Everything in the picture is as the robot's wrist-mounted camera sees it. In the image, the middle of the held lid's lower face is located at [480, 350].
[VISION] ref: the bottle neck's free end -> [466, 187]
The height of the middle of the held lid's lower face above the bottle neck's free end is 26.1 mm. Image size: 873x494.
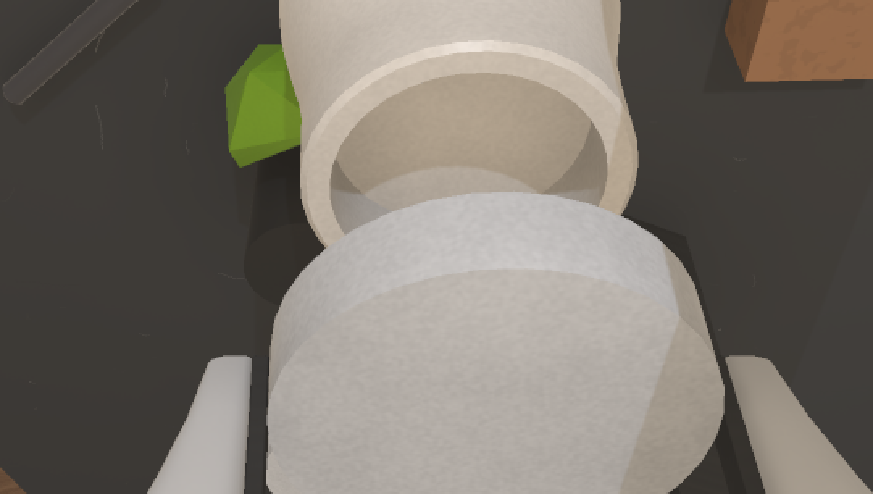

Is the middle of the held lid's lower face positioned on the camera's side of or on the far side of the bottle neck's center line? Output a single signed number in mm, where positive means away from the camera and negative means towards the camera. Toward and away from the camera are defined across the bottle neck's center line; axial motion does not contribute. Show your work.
Leading end at [480, 350], bottle neck at [466, 187]
Gap along the axis ≈ 26.1 mm
Pushed straight on, it lands at [463, 199]
Its miss has a component of 11.9 px away from the camera
Scale that way ≈ 5.94 px/mm
Offset = 11.9 / 5.94 = 2.0 mm
=> 2.0
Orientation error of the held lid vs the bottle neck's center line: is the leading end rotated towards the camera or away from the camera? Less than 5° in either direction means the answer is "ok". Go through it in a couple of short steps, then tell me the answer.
If it were straight, the held lid would be seen about 48° from end-on
It's seen about 48° from end-on
Its tail end leans 48 - 48 = 0°
=> ok
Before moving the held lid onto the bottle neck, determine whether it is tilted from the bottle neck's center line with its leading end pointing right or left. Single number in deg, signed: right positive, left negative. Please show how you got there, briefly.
Leading end at [480, 350]
10 mm back along its center line: [488, 420]
If it were straight, that would be at [488, 420]
The difference has a component of 0.4 px left
At about 9.49 px/mm, that's 0.4 / 9.49 = 0.0 mm
Its tail end leans asin(0.0 / 10) = 0° that way
=> 0
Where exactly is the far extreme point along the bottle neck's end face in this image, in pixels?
[479, 297]
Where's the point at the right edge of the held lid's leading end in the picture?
[701, 328]
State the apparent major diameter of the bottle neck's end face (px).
327 px
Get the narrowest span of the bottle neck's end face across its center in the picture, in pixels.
244 px
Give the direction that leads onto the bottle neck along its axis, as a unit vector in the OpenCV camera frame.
[0.06, -0.73, 0.68]
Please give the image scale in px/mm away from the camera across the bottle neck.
6.0
